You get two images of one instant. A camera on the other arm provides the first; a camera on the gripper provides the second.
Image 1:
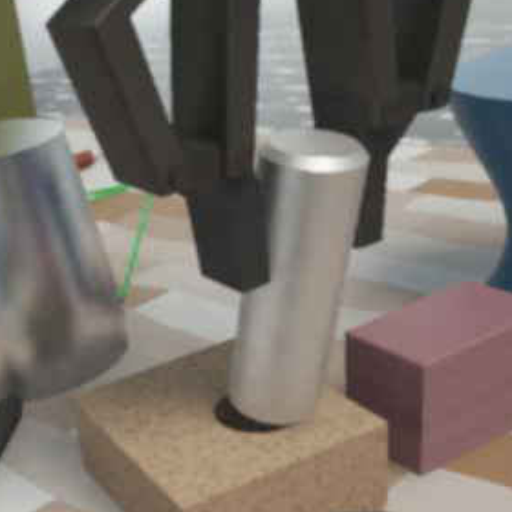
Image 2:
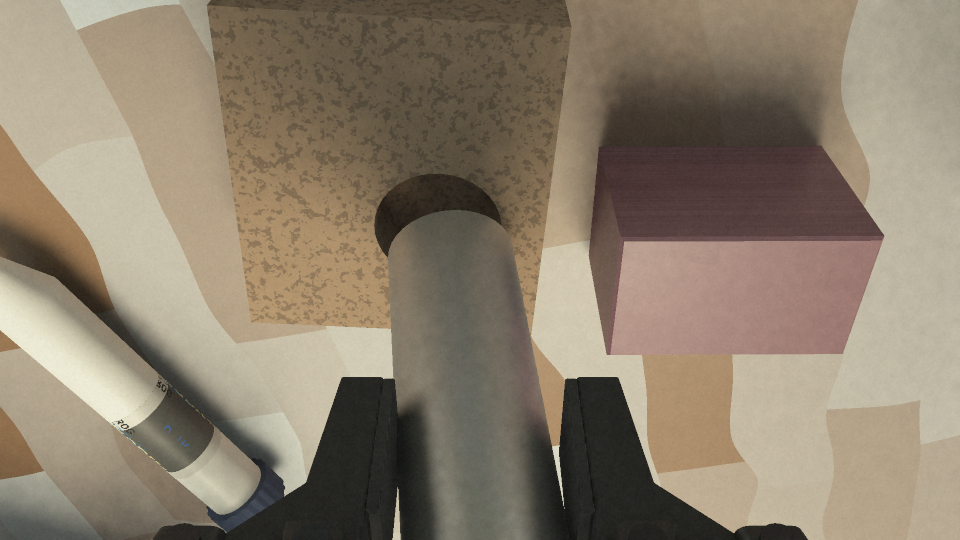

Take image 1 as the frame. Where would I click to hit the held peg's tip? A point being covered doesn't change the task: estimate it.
x=273, y=403
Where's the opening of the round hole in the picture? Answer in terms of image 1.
x=259, y=408
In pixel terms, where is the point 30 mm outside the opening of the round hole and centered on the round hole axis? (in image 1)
x=250, y=302
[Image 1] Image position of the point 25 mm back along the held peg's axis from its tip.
x=287, y=317
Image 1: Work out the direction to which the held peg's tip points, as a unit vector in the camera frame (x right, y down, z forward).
[-0.01, 0.83, 0.56]
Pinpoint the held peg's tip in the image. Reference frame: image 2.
x=450, y=249
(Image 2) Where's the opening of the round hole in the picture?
x=438, y=229
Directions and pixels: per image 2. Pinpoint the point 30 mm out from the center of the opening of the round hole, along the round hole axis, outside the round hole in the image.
x=430, y=336
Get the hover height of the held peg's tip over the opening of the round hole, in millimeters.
2.0
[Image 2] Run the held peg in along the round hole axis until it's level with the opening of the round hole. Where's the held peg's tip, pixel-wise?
x=450, y=243
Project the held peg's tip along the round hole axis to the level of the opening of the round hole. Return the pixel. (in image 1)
x=274, y=410
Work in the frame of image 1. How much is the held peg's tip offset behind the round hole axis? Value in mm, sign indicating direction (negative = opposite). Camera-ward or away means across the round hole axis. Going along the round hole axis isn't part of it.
-1.3
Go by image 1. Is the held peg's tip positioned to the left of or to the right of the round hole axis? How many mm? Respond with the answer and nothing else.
3.7 mm right
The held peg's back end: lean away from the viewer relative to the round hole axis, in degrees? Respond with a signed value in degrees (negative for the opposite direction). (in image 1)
-4
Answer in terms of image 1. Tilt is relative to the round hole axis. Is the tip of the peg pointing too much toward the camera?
No
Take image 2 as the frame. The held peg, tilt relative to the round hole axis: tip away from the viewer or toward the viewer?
Toward
